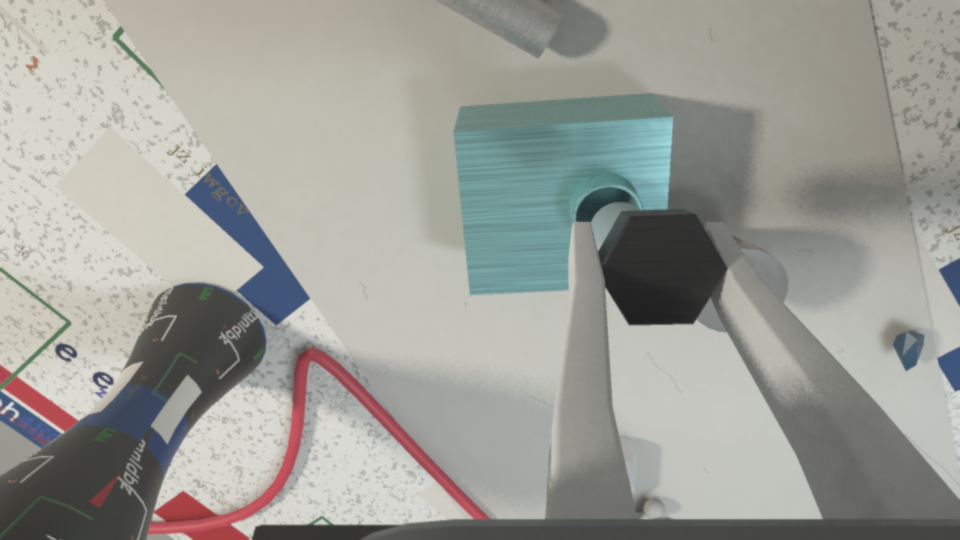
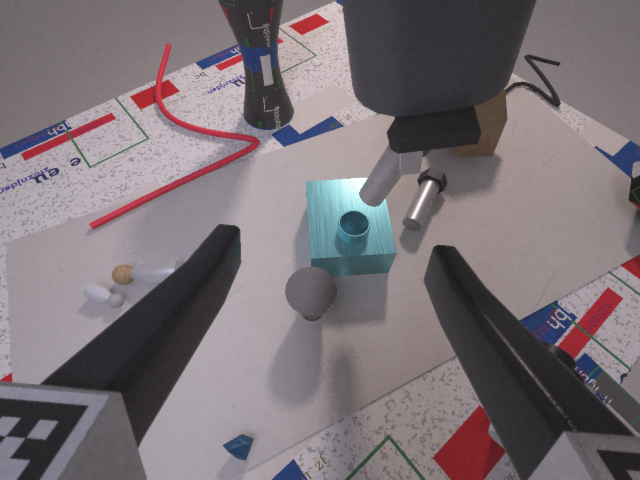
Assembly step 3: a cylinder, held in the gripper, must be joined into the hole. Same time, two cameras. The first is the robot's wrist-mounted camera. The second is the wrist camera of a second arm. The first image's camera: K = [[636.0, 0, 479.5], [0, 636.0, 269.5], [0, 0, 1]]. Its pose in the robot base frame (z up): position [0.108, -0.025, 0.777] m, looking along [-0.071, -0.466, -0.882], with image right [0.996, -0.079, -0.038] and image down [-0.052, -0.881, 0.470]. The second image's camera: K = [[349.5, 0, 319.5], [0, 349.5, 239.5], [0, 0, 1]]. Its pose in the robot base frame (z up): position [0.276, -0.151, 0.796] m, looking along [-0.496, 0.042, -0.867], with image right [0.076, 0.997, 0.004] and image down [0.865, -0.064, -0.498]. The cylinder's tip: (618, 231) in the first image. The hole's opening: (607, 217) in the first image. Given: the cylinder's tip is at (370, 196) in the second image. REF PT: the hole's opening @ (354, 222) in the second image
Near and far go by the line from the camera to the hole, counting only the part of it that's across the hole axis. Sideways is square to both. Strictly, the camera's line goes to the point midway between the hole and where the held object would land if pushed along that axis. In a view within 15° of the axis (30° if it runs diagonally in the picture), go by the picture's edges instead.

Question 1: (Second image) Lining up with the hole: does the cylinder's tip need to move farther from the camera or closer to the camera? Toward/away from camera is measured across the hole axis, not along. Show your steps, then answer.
The second image: tip at (370, 196), hole at (354, 222)
The first image: tip at (618, 231), hole at (607, 217)
Let g be the gap along the axis, d the offset away from the second image's camera, and s the offset to the right in the second image
s ≈ 8.0 mm
In the second image it looks 19.4 mm out along the axis: 0.55 g + 0.84 d - 0.02 s = 19.4
In the first image it looks 5.1 mm out along the axis: 0.42 g - 0.52 d - 0.75 s = 5.1
Solving: g = 30.5 mm, d = 3.3 mm
Answer: closer

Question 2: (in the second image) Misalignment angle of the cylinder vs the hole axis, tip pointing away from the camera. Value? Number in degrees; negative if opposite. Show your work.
Tip at (370, 196)
30 mm back along its center line: (391, 166)
If it were straight, that would be at (377, 166)
The difference has a component of 3.4 px farther from the camera
At about 1.25 px/mm, that's 3.4 / 1.25 = 2.7 mm
Its rear end leans asin(2.7 / 30) = 5° that way, so its tip points closer to the camera
Answer: -5

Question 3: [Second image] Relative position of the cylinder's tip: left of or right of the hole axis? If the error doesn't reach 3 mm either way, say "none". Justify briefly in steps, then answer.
Tip at (370, 196), hole at (354, 222)
Gap along the axis ≈ 30.6 mm
Pushed straight in, it lands at (365, 221)
Its miss has a component of 10.7 px right
Scale that way ≈ 1.34 px/mm
Offset = 10.7 / 1.34 = 8.0 mm
Answer: right

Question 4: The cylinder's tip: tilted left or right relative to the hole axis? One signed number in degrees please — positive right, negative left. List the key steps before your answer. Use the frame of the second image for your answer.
Tip at (370, 196)
30 mm back along its center line: (391, 166)
If it were straight, that would be at (377, 166)
The difference has a component of 13.8 px right
At about 1.67 px/mm, that's 13.8 / 1.67 = 8.3 mm
Its rear end leans asin(8.3 / 30) = 16° that way, so its tip points left
Answer: -16

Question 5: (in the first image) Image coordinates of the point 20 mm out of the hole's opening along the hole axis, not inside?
(616, 242)

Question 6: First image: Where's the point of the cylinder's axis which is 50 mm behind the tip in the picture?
(652, 262)

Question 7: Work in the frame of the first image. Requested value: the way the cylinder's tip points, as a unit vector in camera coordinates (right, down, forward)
[0.07, -0.19, 0.98]

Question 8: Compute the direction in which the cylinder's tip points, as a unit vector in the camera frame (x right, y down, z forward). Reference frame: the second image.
[-0.29, 0.50, 0.81]

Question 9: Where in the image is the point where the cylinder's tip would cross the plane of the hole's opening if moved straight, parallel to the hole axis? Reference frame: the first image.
(604, 193)
